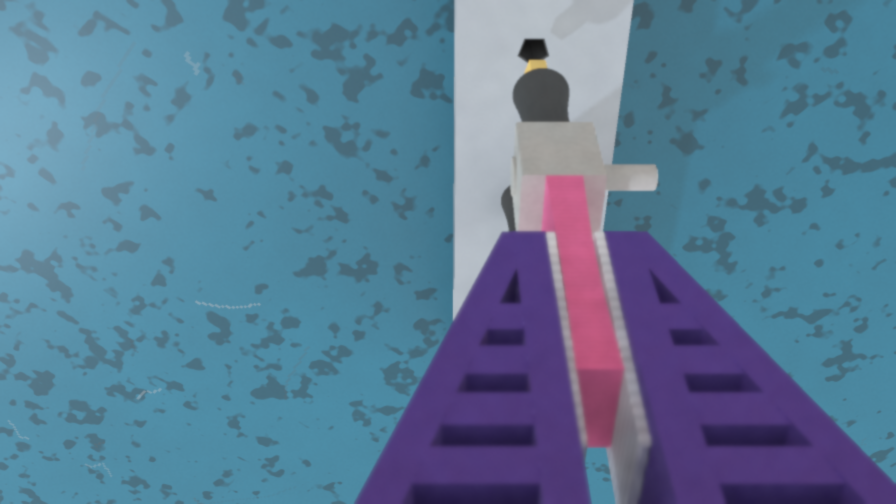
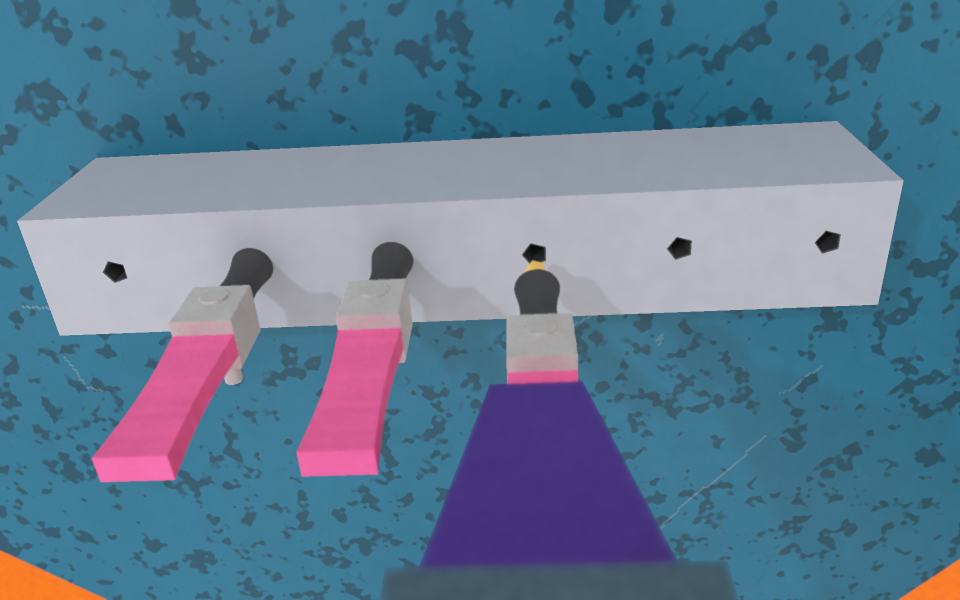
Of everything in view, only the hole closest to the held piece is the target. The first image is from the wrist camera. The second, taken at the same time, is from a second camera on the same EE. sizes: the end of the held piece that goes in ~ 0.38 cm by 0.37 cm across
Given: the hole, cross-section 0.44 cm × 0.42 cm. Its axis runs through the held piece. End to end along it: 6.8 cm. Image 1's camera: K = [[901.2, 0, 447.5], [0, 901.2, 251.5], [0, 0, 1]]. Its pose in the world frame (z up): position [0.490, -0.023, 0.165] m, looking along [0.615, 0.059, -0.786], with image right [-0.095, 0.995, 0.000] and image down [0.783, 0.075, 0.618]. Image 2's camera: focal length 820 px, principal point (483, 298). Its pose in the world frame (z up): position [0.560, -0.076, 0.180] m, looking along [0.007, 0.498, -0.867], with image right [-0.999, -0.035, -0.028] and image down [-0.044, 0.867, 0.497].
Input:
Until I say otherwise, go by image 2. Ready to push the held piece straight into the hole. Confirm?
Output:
Yes. It's lined up and straight, so slide it straight in.
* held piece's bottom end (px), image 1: (536, 69)
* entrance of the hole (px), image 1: (533, 51)
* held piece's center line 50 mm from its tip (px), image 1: (573, 283)
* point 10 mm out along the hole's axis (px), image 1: (538, 81)
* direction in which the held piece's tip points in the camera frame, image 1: [0.00, -0.62, 0.79]
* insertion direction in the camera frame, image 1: [0.00, -0.62, 0.79]
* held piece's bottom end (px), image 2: (535, 268)
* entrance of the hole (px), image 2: (535, 254)
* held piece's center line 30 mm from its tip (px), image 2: (541, 357)
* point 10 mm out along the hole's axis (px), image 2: (536, 278)
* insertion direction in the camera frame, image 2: [0.03, -0.50, 0.87]
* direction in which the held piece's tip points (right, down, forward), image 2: [0.03, -0.50, 0.87]
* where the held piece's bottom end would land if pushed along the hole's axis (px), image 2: (535, 254)
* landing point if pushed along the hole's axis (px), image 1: (533, 51)
